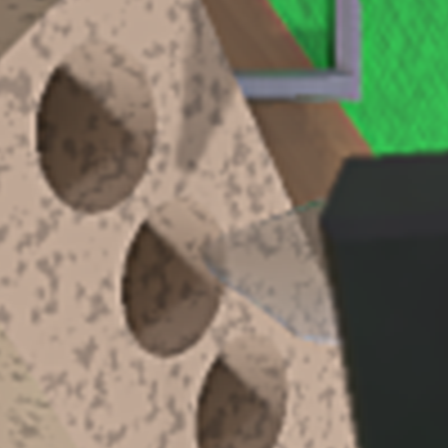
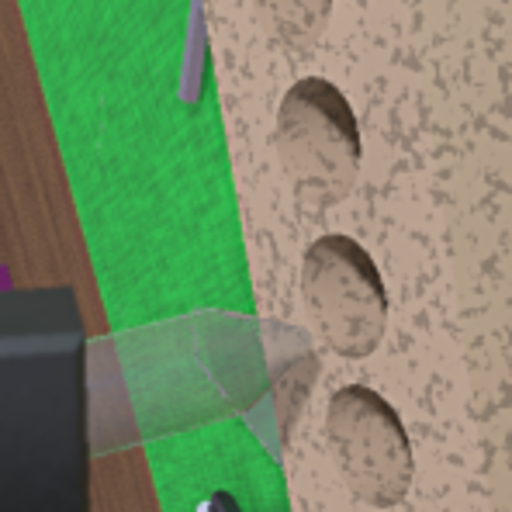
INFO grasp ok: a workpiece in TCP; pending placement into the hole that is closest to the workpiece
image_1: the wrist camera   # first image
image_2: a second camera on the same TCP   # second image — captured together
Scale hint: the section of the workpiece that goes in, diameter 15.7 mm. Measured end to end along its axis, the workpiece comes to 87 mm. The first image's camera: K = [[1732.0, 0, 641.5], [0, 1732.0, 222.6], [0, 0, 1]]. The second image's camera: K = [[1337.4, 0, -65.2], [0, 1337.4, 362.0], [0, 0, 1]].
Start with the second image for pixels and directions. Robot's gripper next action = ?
Move the workpiece 5 mm up in the image. Then push it straight in.
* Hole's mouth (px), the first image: (176, 277)
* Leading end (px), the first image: (214, 255)
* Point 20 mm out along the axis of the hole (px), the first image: (318, 298)
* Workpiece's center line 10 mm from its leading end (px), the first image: (287, 265)
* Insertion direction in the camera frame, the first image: [-0.91, -0.10, 0.40]
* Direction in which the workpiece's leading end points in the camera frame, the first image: [-0.91, -0.10, 0.40]
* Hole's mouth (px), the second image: (342, 296)
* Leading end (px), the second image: (304, 340)
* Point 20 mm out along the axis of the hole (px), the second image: (228, 326)
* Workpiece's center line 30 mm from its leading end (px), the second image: (127, 388)
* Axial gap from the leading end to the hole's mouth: 8 mm
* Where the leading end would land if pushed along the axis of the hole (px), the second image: (347, 328)
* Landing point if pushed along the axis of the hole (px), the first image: (160, 247)
